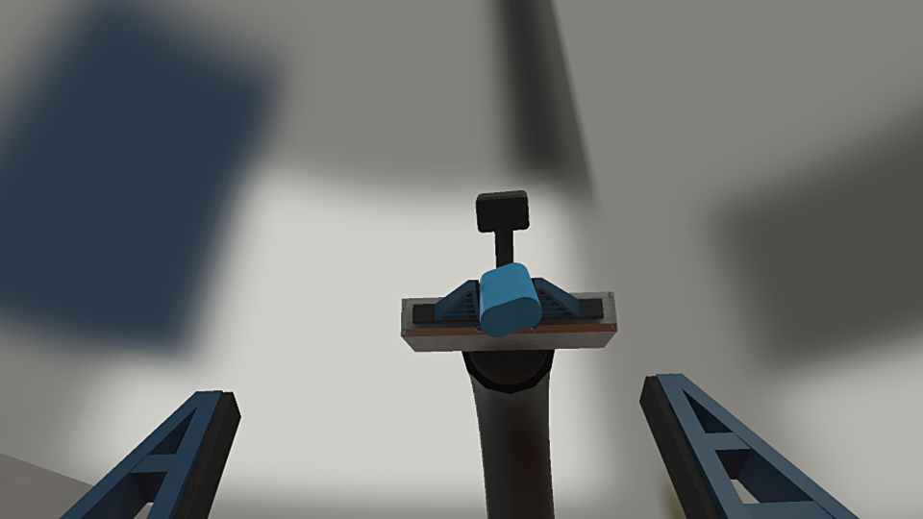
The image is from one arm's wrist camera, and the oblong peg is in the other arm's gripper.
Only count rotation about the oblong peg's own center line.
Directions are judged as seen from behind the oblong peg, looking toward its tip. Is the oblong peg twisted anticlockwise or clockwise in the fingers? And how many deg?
clockwise, 16°
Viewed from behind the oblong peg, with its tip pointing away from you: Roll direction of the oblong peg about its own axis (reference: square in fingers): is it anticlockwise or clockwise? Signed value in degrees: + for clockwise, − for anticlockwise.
16
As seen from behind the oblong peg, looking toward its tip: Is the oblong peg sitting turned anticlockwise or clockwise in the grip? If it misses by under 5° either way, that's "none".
clockwise
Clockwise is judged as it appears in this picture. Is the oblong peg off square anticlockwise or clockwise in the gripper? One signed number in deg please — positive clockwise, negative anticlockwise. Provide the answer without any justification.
-16
